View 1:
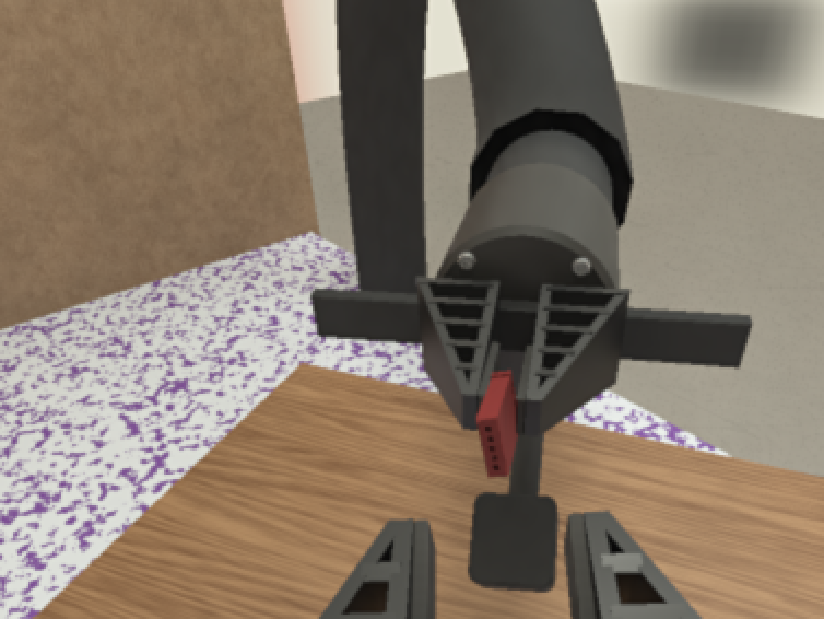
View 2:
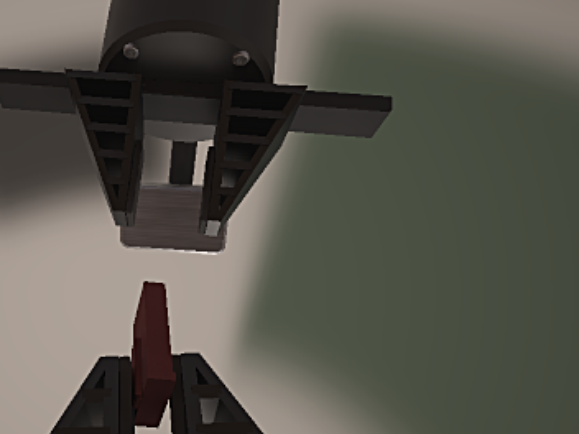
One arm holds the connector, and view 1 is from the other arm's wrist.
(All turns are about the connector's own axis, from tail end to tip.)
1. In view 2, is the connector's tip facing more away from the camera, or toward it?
Away
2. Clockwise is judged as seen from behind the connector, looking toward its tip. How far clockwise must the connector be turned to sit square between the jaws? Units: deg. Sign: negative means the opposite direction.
-12.4
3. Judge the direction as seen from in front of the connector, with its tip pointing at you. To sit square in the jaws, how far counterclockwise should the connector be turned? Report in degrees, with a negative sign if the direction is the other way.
-12.4
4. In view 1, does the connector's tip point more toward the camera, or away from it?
Toward
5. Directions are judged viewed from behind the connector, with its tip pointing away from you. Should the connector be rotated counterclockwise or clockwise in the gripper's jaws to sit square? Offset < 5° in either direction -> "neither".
Counterclockwise
